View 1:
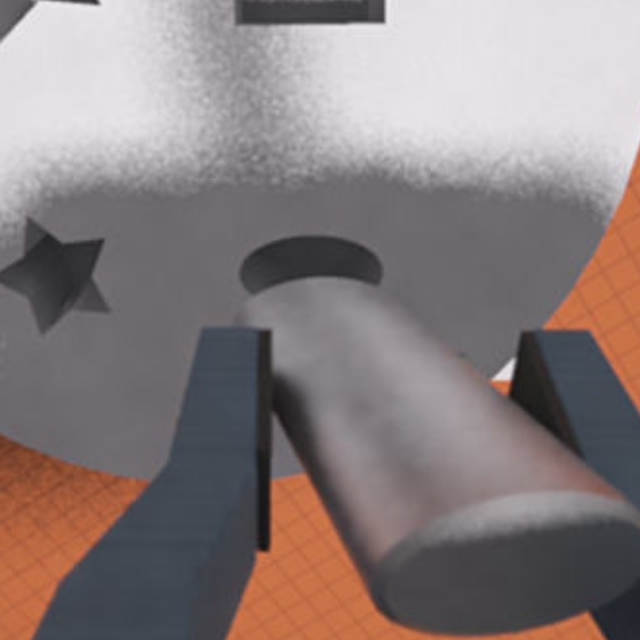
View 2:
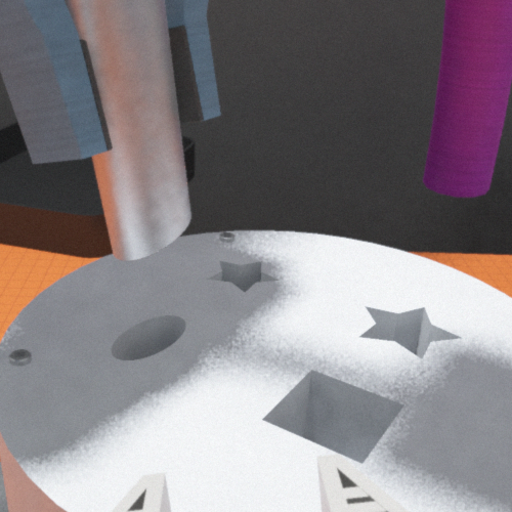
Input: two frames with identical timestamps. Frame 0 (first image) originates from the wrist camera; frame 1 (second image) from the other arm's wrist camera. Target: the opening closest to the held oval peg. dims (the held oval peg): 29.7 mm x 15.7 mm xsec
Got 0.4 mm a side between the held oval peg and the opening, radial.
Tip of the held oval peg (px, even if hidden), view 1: (315, 319)
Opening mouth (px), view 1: (311, 273)
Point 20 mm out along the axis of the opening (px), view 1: (315, 302)
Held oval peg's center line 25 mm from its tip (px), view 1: (358, 371)
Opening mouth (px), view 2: (149, 336)
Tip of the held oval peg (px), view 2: (153, 235)
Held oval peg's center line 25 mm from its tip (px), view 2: (140, 157)
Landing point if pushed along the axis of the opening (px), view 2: (155, 337)
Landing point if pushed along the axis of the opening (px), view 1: (308, 265)

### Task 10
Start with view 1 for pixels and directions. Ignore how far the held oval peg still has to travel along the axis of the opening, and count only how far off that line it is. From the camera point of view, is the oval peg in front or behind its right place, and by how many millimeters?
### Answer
In front, 1.8 mm

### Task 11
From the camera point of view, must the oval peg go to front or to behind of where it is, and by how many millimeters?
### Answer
To behind, 1.8 mm

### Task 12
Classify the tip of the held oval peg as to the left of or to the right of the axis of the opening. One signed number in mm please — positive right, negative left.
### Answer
-0.3

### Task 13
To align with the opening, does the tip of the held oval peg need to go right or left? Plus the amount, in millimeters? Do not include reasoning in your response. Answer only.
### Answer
Right, 0.3 mm

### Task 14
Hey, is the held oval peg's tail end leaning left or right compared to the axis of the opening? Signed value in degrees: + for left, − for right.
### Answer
-12

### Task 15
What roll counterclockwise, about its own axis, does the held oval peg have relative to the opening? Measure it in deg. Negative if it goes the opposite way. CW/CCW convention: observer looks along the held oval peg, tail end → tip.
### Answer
-1

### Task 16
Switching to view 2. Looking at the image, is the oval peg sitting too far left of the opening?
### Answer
No

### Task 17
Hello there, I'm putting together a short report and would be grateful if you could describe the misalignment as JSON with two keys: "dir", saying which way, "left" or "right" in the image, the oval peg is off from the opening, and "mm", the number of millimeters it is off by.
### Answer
{"dir": "right", "mm": 1.6}
